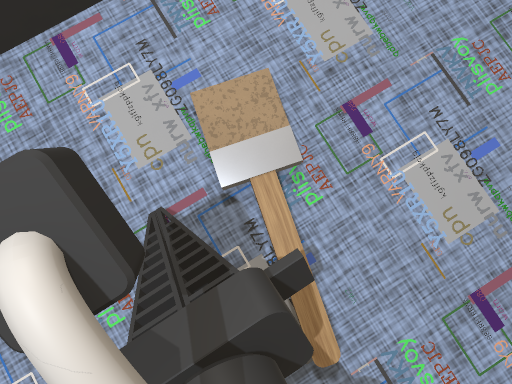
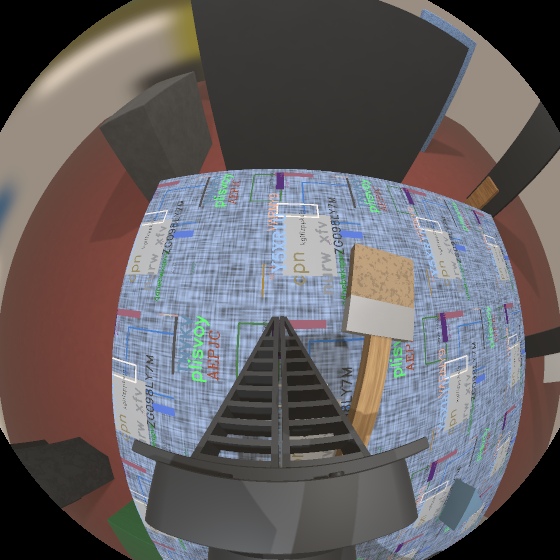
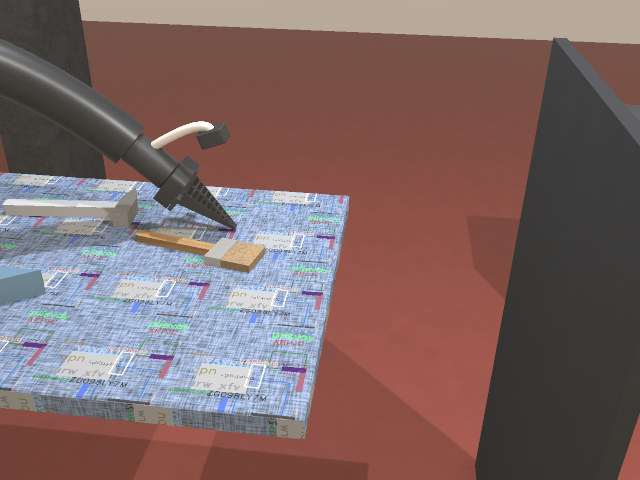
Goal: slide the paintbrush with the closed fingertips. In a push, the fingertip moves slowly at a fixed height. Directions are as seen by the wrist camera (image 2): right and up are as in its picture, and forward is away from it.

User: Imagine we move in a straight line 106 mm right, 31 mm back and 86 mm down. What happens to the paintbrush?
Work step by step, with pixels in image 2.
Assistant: The push goes from (279, 318) to (410, 419).
In image 2, it goes mostly right.
The center of mass is at (377, 340).
The push's line passes below the center of mass.
Pushing right, below the center of mass, turns it counterclockwise.
Answer: It slides, and turns counterclockwise by about 30° (seen from above).
